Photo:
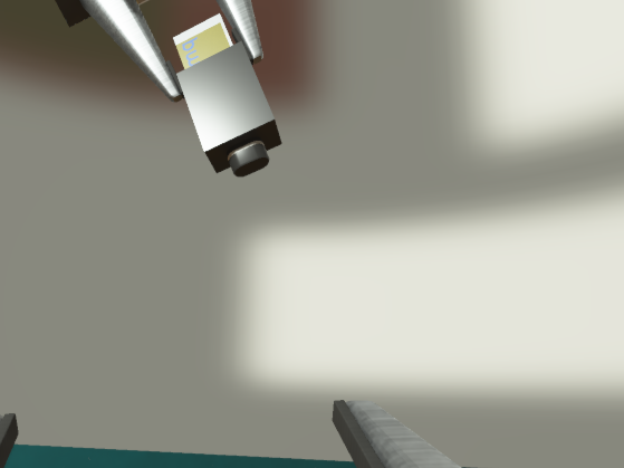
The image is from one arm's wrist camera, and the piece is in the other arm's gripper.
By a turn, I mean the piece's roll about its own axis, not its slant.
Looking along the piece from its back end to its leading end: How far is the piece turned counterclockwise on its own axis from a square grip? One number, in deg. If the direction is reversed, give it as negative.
-6
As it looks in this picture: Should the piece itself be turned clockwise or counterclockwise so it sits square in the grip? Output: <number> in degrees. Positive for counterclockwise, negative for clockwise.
-6
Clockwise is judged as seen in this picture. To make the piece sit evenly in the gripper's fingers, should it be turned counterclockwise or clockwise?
clockwise
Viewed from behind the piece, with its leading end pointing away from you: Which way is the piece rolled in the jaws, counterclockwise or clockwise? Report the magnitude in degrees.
6° clockwise
